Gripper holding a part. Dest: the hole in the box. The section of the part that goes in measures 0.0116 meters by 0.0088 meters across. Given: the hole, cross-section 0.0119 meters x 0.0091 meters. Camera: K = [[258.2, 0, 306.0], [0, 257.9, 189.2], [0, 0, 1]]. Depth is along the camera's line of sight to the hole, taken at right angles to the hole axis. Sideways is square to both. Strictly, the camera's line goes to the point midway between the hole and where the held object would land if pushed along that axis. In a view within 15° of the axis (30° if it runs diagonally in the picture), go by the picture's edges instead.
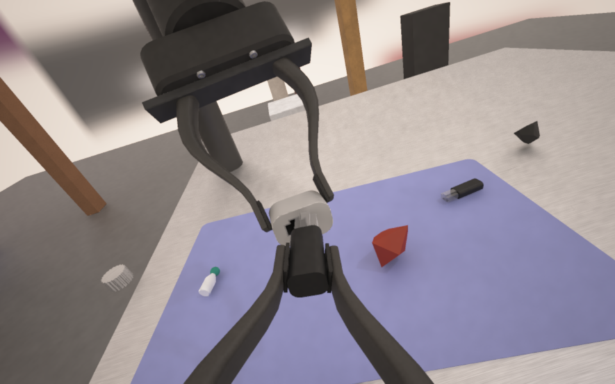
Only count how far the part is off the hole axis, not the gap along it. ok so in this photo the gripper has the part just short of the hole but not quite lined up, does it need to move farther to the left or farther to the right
farther to the left

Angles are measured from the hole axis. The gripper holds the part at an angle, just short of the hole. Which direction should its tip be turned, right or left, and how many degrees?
Left, 13.3 degrees

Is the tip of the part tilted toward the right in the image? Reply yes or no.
yes

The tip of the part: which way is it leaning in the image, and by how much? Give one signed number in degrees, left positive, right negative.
-13.3°

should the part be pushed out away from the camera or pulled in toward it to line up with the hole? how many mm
pushed out away from the camera, 4 mm

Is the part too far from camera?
No
